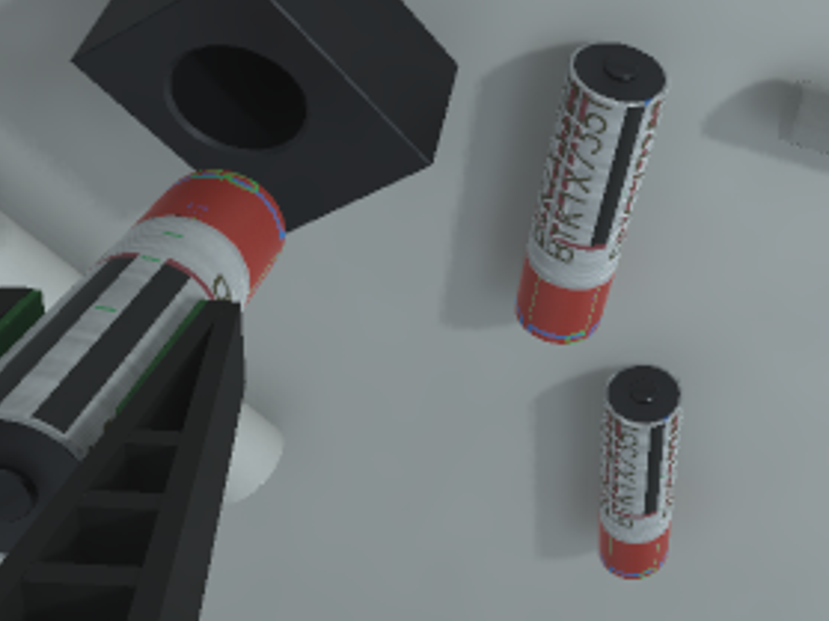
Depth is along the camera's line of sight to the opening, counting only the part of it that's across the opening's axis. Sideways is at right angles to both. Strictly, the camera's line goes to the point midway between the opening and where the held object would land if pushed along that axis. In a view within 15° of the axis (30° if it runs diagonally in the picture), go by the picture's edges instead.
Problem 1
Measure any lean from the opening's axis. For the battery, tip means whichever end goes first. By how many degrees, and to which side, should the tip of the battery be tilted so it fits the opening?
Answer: 8° to the left
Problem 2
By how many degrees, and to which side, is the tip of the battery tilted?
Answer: 8° to the right
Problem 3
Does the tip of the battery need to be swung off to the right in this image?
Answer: No.
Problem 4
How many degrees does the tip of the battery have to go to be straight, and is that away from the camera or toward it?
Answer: 18°, toward the camera
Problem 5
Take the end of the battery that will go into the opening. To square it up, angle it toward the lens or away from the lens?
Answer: Toward the lens
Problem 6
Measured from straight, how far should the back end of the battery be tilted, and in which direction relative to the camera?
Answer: 18°, away from the camera
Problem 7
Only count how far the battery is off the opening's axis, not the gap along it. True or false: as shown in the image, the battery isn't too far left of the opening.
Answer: True
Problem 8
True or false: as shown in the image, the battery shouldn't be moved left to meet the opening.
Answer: False
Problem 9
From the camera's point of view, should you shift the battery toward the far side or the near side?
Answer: The near side
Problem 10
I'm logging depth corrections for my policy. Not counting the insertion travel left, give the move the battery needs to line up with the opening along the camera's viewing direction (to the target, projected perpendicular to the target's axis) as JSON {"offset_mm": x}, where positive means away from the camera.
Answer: {"offset_mm": -3.4}
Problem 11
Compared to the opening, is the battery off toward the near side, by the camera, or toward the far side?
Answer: Toward the far side, 3.4 mm.
